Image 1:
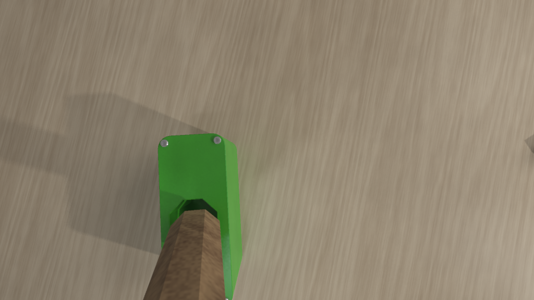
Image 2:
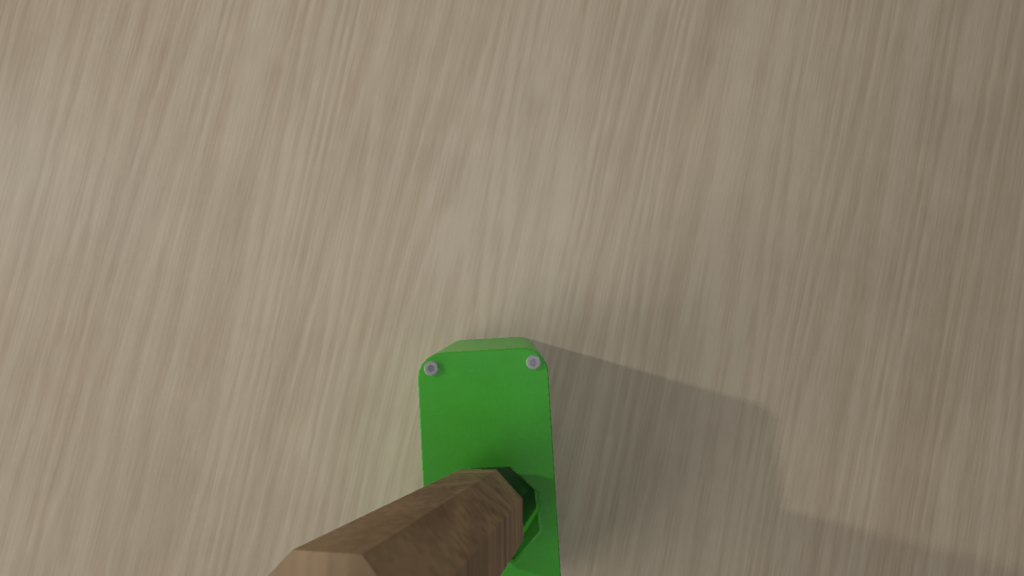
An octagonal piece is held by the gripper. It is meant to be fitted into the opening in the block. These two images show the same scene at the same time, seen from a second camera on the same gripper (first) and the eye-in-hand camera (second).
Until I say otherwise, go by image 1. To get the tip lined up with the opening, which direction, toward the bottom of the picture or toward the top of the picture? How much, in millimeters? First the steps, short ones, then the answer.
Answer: Tip at (196, 232), opening at (193, 223)
Gap along the axis ≈ 9.7 mm
Pushed straight in, it lands at (200, 228)
Its miss has a component of 5.0 px toward the bottom of the picture
Scale that way ≈ 1.42 px/mm
Offset = 5.0 / 1.42 = 3.5 mm
Answer: up, 3.5 mm

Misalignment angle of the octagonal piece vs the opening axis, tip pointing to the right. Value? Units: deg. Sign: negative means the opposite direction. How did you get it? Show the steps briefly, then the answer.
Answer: Tip at (196, 232)
50 mm back along its center line: (189, 282)
If it were straight, that would be at (164, 265)
The difference has a component of 23.8 px to the right
At about 2.16 px/mm, that's 23.8 / 2.16 = 11.0 mm
Its rear end leans asin(11.0 / 50) = 13° that way, so its tip points to the left
Answer: -13

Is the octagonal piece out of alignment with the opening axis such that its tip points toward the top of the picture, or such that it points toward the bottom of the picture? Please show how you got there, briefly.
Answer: Tip at (196, 232)
50 mm back along its center line: (189, 282)
If it were straight, that would be at (164, 265)
The difference has a component of 19.9 px toward the bottom of the picture
At about 2.2 px/mm, that's 19.9 / 2.2 = 9.0 mm
Its rear end leans asin(9.0 / 50) = 10° that way, so its tip points toward the top of the picture
Answer: up

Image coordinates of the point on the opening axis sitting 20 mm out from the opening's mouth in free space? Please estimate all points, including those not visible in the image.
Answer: (183, 231)

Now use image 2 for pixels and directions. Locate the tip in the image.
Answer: (478, 517)

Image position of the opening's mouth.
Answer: (493, 514)

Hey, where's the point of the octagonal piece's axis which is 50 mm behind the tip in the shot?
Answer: (420, 569)

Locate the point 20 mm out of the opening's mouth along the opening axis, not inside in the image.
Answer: (491, 542)

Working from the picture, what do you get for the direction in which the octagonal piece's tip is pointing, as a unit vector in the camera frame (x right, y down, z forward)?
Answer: [0.21, 0.23, 0.95]

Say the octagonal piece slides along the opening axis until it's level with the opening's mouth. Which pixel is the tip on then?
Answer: (480, 505)

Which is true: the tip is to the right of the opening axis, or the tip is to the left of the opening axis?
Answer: left
